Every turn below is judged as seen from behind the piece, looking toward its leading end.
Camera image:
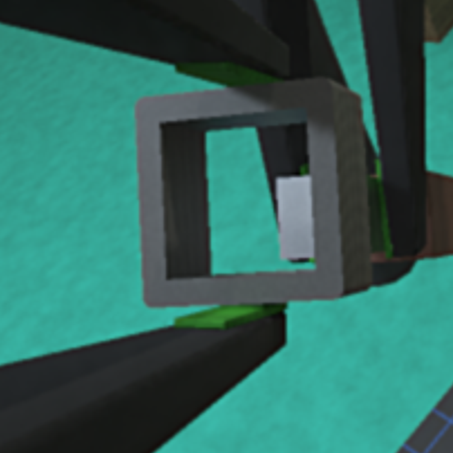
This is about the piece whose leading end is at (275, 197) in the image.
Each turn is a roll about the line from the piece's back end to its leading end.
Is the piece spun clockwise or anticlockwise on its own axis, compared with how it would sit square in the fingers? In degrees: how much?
anticlockwise, 4°
